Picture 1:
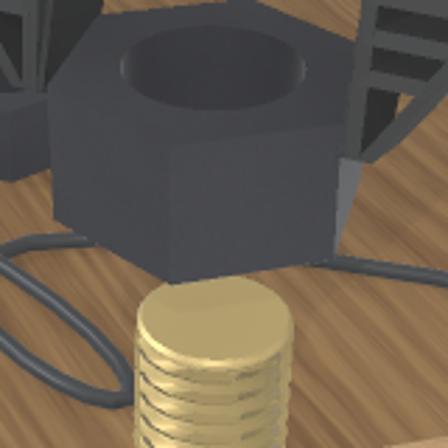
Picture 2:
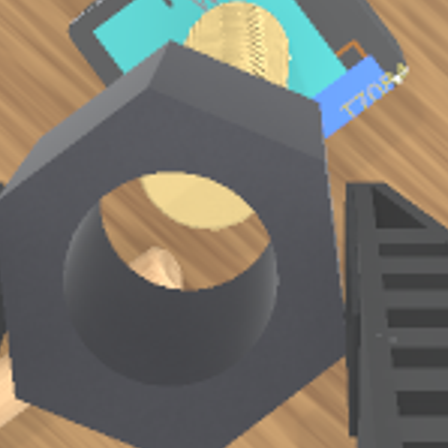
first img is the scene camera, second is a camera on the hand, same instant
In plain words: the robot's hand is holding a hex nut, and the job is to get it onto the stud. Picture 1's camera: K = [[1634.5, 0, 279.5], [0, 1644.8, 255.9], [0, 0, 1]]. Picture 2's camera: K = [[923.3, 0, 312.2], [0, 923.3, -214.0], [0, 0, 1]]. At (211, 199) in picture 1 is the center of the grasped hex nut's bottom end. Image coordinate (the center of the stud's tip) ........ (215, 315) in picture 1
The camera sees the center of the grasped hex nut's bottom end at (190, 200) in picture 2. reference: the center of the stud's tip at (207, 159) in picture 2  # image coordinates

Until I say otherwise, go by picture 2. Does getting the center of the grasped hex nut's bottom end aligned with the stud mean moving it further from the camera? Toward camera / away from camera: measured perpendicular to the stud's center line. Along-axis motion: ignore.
yes
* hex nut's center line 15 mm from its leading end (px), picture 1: (212, 102)
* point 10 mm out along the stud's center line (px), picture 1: (217, 258)
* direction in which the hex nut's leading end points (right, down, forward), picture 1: [-0.03, 0.84, 0.55]
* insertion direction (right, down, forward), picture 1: [-0.05, 0.83, 0.55]
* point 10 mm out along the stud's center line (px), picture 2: (199, 185)
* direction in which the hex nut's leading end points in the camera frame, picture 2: [-0.02, 0.00, 1.00]
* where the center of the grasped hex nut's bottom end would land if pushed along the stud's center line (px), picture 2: (208, 140)
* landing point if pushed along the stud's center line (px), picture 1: (206, 326)
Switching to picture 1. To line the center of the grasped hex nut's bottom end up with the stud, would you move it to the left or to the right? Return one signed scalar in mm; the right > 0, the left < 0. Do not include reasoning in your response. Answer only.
1
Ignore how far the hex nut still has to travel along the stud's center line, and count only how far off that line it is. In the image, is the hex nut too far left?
Yes
